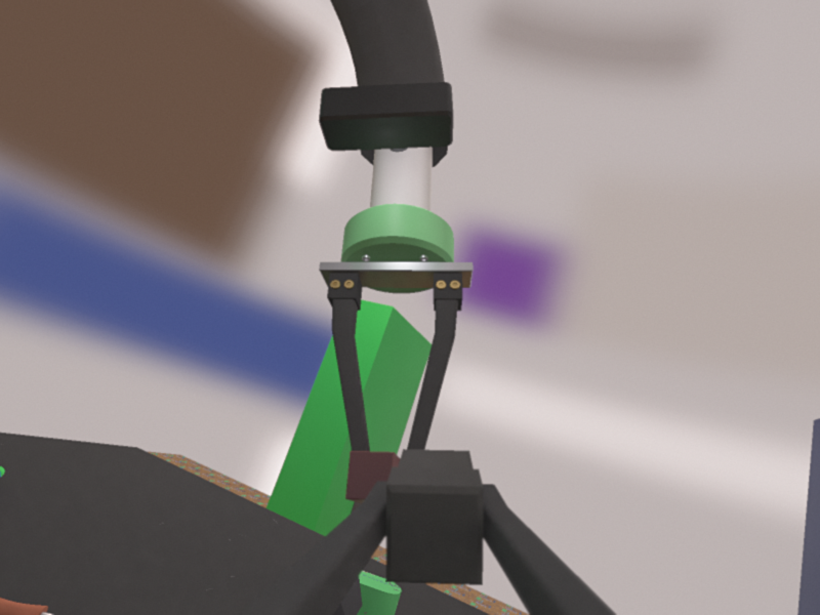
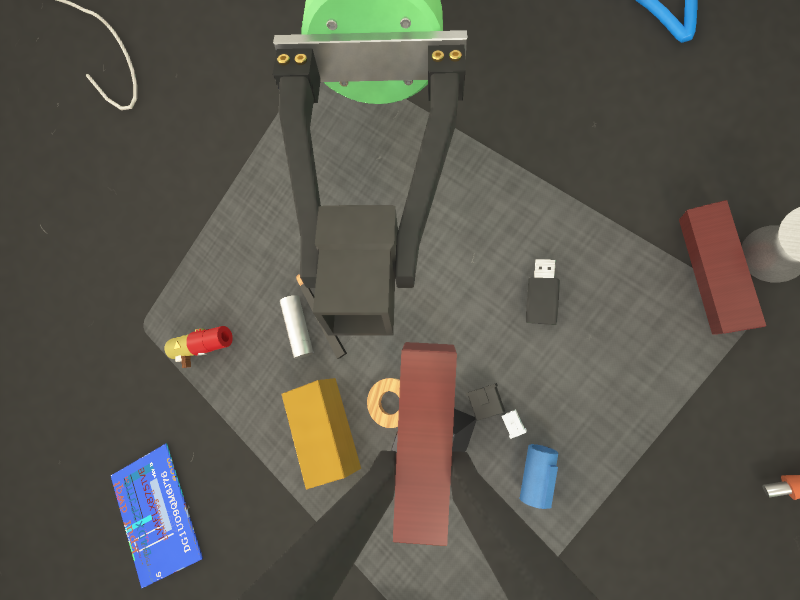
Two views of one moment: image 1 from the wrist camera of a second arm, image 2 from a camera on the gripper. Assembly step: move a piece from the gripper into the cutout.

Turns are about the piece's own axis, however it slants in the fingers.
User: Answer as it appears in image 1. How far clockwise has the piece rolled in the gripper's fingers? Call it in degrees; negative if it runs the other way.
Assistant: 1
